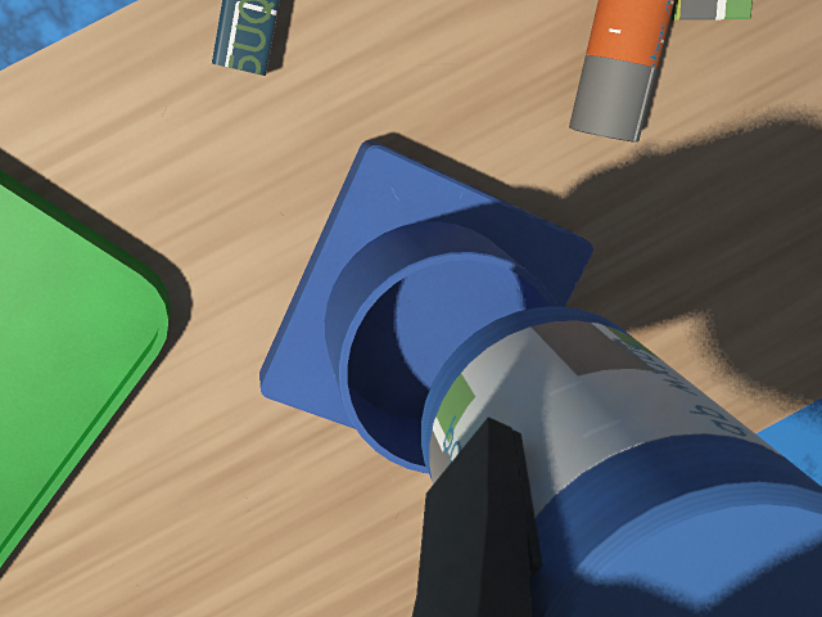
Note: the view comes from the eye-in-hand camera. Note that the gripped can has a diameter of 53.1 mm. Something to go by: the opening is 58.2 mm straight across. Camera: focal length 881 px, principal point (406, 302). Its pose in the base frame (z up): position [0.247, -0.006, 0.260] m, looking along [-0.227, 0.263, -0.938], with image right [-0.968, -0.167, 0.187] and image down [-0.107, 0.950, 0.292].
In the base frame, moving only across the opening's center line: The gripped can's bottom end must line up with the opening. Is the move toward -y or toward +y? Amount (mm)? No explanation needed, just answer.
+y, 5.0 mm
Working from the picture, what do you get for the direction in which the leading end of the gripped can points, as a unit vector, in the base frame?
[-0.03, 0.01, -1.00]
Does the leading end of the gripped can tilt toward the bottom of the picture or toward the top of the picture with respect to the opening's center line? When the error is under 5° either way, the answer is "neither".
neither
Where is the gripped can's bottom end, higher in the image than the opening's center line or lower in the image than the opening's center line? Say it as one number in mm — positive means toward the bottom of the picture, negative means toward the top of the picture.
-3.7
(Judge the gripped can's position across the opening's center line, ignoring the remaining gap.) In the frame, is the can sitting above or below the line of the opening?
Above
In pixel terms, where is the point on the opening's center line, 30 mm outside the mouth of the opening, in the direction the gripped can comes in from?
(489, 415)
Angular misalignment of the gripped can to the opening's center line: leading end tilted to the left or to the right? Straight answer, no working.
Right
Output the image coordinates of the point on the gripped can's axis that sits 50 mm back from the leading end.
(632, 546)
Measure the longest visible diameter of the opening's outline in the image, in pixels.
222 px
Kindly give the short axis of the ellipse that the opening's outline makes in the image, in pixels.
200 px
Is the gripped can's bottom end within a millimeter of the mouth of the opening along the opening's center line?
No
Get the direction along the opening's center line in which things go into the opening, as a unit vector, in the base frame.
[0.00, 0.00, -1.00]
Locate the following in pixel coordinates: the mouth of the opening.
(457, 368)
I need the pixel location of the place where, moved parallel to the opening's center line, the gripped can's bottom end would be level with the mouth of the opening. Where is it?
(486, 352)
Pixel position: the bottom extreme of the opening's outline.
(455, 467)
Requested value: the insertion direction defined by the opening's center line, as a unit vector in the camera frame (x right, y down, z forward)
[-0.19, -0.29, 0.94]
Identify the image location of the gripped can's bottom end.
(539, 421)
